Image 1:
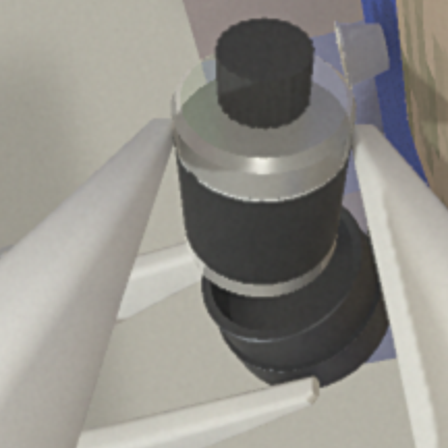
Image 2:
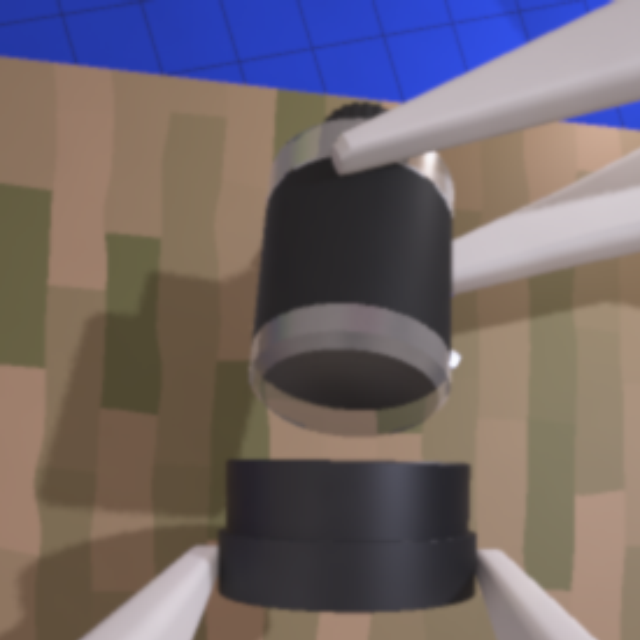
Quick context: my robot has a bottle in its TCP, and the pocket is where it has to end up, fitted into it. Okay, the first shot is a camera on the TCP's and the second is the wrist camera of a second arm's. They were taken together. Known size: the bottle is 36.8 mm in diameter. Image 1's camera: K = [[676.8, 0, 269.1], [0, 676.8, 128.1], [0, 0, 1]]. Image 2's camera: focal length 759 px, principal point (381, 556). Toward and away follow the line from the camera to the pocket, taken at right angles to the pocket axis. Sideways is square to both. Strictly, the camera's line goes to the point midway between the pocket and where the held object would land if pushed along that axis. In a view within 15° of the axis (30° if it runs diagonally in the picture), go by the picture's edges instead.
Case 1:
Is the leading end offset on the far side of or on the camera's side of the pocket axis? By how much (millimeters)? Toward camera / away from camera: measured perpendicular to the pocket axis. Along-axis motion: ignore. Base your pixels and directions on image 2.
Camera's side, 0.2 mm

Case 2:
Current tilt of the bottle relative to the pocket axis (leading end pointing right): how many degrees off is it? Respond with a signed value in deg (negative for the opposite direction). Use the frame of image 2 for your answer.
-2

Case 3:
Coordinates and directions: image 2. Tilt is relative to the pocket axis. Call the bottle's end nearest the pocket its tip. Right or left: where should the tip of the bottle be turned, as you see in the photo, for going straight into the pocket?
right

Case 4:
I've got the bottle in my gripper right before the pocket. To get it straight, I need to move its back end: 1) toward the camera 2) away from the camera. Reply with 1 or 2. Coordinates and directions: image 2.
1
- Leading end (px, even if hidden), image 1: (261, 234)
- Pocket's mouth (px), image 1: (279, 260)
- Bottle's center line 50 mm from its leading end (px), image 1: (264, 85)
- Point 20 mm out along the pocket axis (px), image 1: (248, 214)
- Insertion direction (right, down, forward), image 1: [0.37, 0.67, 0.64]
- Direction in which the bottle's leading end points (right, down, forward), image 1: [-0.02, 0.69, 0.72]
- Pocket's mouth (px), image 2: (349, 461)
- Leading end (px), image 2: (349, 397)
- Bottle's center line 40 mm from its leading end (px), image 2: (359, 217)
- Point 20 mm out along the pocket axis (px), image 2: (350, 351)
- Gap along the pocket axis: 11.6 mm
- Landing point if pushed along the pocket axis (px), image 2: (348, 461)
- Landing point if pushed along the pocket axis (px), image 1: (278, 260)
